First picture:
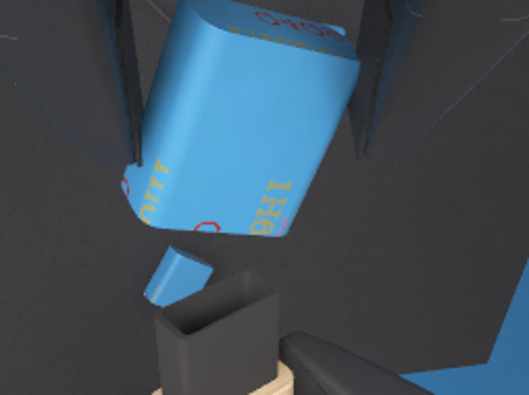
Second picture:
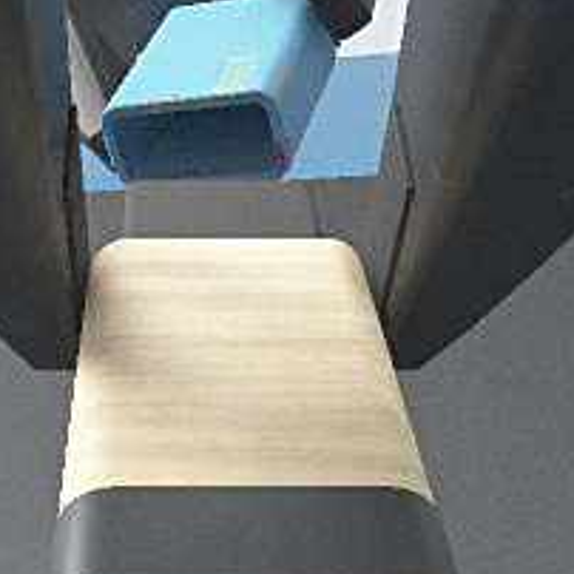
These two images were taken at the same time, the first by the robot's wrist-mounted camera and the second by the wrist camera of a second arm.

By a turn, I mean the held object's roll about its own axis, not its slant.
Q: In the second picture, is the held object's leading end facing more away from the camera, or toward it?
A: toward
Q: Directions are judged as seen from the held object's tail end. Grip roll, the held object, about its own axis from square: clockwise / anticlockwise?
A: anticlockwise
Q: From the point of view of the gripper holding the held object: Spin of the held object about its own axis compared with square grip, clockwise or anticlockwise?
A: anticlockwise
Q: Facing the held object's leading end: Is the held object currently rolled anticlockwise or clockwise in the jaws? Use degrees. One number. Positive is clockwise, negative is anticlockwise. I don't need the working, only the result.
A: 21
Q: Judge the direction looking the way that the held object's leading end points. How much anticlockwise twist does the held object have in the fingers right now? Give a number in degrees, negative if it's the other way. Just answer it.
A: 21
